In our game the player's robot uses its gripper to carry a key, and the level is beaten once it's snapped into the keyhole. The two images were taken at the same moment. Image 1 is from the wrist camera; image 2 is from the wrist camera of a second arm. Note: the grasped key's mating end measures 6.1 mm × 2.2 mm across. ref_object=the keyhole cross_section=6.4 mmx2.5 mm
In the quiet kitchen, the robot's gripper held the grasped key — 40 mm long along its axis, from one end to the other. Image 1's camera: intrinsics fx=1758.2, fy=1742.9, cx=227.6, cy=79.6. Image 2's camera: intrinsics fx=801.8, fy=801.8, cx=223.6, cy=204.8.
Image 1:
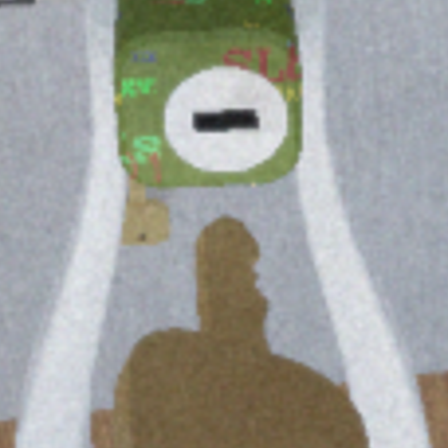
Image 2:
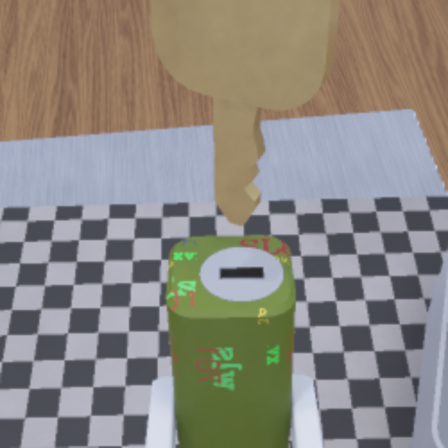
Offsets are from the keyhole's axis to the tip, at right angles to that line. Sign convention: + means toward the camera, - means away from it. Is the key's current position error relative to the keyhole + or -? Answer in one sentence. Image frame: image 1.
The error is -.
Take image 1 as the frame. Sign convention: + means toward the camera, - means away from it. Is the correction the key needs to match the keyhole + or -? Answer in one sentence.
The correction is +.
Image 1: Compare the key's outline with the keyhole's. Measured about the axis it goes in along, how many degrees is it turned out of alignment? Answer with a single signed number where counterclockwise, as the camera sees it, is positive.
-25 degrees
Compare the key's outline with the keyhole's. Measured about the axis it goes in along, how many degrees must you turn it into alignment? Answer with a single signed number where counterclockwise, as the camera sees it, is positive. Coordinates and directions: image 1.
+25 degrees
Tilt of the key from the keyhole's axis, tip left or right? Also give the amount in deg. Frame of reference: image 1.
Left, 1°
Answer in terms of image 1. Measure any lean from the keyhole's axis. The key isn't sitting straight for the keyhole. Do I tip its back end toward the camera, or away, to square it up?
Toward
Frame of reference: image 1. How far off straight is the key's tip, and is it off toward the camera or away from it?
2°, toward the camera
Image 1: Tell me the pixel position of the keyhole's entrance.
x=225, y=120
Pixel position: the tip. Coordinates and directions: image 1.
x=227, y=226
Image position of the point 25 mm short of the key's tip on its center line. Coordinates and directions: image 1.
x=242, y=409
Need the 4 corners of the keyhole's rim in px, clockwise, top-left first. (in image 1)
x=192, y=110, x=258, y=108, x=258, y=130, x=193, y=132
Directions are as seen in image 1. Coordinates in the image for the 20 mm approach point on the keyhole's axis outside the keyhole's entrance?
x=232, y=237
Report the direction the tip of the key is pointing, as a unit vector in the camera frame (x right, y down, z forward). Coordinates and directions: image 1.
[-0.05, -0.53, 0.85]
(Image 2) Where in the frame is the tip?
x=239, y=219
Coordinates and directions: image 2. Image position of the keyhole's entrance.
x=241, y=273
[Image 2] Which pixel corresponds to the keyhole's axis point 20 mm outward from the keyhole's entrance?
x=240, y=156
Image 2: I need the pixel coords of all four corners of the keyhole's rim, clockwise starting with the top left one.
x=219, y=268, x=263, y=267, x=264, y=278, x=219, y=279
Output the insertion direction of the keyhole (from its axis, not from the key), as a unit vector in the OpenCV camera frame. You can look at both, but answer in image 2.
[0.02, 0.81, 0.58]
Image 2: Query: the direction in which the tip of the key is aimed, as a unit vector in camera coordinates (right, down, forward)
[0.00, 0.79, 0.61]
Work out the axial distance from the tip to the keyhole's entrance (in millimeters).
12.6 mm
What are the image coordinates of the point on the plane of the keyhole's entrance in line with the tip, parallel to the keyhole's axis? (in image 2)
x=240, y=291
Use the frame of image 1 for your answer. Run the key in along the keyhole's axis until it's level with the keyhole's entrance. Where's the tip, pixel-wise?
x=223, y=154
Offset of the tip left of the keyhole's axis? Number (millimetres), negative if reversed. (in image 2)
0.3
